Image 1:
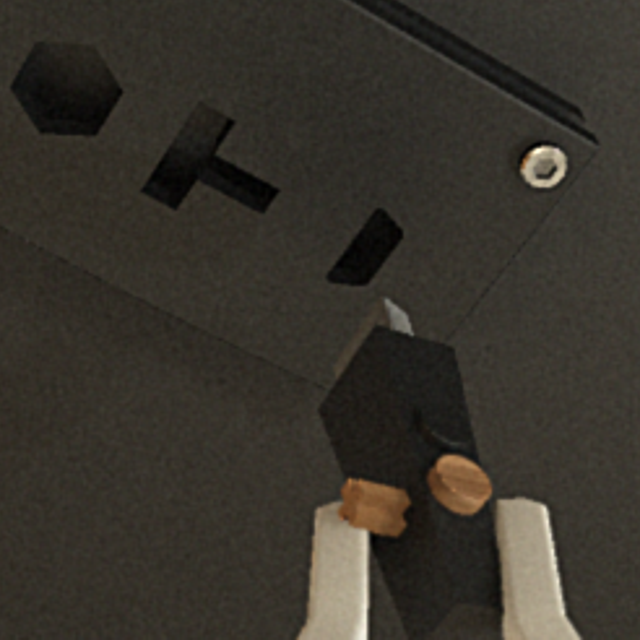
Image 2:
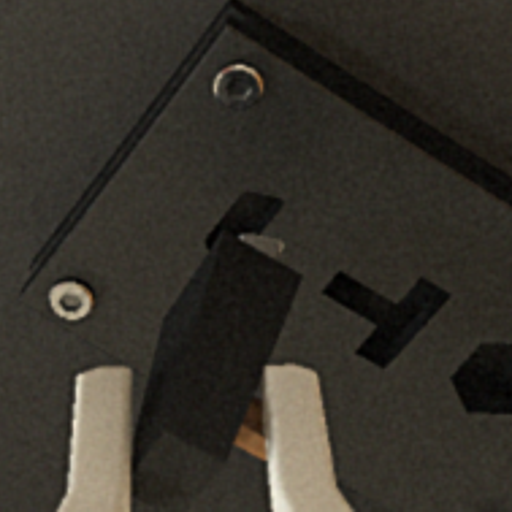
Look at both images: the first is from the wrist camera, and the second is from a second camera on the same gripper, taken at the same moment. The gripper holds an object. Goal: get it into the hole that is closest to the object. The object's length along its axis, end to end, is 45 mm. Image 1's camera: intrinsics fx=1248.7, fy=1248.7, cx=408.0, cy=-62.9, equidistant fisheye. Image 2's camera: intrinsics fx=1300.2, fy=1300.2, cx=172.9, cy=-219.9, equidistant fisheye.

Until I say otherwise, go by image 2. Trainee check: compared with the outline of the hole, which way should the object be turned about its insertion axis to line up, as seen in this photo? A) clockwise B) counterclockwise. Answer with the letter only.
A
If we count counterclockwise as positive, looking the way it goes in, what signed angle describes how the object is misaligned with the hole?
5°
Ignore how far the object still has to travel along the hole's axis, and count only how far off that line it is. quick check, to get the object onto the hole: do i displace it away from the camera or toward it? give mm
away from the camera, 2.4 mm
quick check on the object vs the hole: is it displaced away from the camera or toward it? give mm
toward the camera, 2.4 mm
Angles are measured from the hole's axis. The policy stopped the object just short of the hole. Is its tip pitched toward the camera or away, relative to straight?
Its tip is pitched away from the camera.
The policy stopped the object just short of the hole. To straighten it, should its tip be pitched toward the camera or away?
Its tip should be pitched toward the camera.
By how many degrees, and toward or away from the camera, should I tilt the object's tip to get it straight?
5 degrees, toward the camera.
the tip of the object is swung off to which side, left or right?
right
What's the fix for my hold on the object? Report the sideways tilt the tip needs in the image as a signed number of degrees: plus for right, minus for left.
-6°
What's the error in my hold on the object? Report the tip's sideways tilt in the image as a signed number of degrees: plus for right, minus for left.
6°
